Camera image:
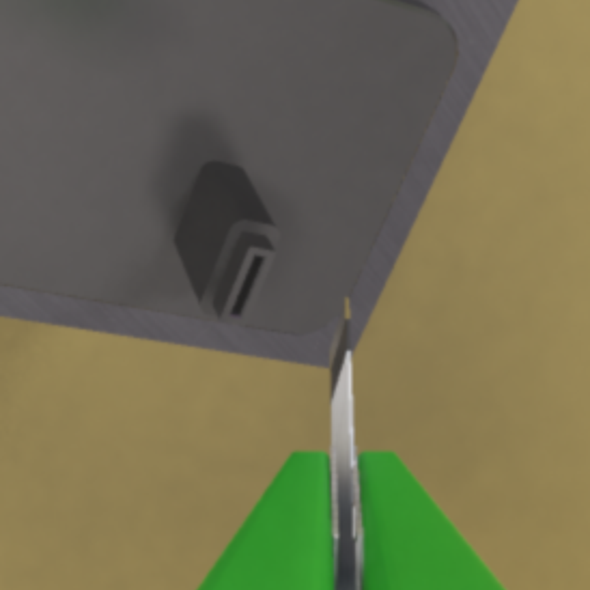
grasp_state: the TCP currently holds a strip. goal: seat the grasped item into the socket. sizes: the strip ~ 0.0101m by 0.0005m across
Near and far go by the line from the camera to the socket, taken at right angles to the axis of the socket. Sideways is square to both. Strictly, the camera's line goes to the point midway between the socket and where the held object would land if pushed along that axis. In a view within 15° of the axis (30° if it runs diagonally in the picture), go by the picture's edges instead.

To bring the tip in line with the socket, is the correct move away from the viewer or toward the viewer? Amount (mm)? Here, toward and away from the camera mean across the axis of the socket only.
away, 8.7 mm
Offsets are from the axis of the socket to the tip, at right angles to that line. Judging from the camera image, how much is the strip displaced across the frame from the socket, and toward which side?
9.3 mm toward the right
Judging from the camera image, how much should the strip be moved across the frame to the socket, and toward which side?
9.3 mm toward the left
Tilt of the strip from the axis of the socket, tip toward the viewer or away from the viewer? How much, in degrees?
toward, 1°
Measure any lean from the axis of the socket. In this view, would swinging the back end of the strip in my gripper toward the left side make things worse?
Yes
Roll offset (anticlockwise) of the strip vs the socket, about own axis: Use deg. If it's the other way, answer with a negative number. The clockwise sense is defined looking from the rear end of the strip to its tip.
12
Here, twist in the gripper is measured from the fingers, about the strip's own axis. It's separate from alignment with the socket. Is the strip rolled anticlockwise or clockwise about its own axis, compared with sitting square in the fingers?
clockwise
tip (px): (339, 324)
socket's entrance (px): (247, 287)
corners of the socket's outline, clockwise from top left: (255, 256), (264, 258), (239, 316), (230, 315)
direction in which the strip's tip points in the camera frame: [0.00, -0.62, 0.78]
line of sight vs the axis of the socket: 36°
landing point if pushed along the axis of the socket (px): (279, 219)
